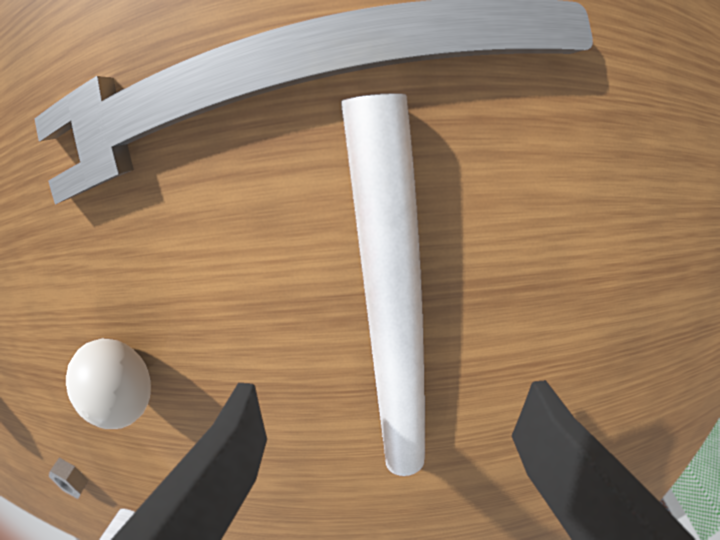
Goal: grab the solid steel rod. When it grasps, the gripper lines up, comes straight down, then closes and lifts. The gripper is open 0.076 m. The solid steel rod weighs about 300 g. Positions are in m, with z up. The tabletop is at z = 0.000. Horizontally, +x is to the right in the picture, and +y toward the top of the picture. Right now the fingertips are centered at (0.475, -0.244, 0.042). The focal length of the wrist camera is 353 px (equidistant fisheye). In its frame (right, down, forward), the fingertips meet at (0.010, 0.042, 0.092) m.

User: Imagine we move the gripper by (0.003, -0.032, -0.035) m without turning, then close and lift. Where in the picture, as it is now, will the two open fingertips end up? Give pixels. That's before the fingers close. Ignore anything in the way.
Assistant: (301, 407) and (481, 405)

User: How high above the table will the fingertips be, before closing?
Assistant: 0.007 m

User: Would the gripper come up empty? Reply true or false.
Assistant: false

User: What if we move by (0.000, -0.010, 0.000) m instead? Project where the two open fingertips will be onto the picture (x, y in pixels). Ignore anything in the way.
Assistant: (267, 436) and (513, 432)

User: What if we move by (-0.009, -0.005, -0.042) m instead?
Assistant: (266, 346) and (460, 348)
